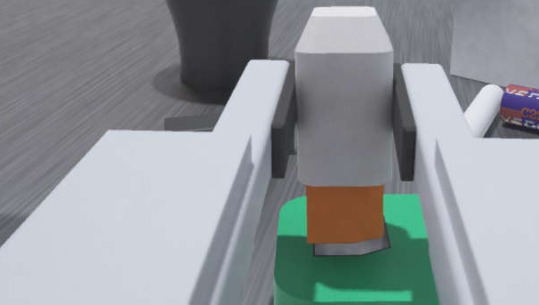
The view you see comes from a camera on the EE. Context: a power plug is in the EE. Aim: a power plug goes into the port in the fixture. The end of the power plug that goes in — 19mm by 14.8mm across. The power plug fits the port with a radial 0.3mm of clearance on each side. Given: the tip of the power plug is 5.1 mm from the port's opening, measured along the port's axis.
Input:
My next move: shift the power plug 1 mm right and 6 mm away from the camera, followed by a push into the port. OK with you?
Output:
No. Tilt the power plug's tail end 4.8° towards the camera, pivoting on its lower end. Roll it 3.0° counterclockwise, as seen from its tail end. Then make that move, and guide it straight in.
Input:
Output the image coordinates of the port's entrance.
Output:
(350, 231)
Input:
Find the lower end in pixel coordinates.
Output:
(345, 223)
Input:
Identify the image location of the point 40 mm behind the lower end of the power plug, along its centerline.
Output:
(344, 31)
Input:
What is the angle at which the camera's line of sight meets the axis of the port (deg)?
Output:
60.6°
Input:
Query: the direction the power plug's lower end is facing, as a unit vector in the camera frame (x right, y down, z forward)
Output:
[0.01, 0.97, 0.23]
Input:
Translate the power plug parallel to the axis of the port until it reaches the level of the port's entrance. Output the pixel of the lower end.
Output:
(345, 245)
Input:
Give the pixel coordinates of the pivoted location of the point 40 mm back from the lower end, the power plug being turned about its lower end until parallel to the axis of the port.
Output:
(350, 34)
